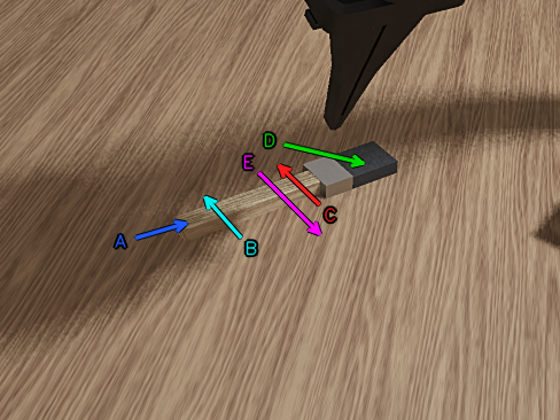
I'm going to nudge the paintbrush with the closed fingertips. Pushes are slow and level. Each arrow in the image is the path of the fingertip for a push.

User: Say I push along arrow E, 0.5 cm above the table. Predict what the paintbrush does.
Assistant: It slides, and turns counterclockwise by about 45° (seen from above).
